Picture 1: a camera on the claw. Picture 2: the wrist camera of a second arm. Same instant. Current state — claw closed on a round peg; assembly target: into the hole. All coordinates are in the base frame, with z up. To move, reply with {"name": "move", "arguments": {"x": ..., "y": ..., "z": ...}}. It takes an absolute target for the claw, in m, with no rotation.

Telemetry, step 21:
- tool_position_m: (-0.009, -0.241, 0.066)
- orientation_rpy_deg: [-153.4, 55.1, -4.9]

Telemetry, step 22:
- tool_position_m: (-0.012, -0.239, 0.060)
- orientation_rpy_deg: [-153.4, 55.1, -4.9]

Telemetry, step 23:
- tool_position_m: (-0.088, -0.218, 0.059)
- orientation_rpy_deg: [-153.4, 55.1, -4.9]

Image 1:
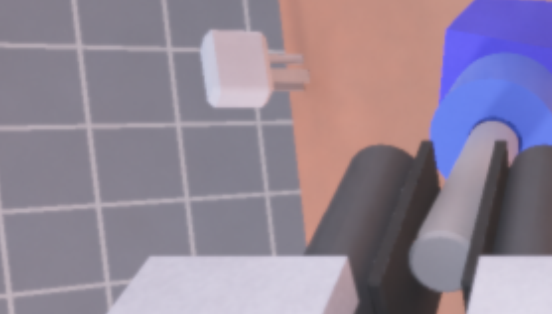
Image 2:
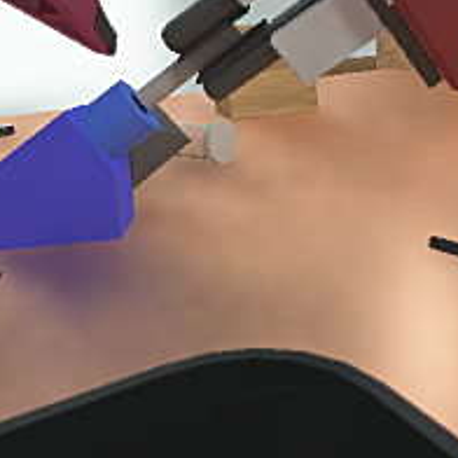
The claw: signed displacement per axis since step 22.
(-0.076, 0.021, -0.001)
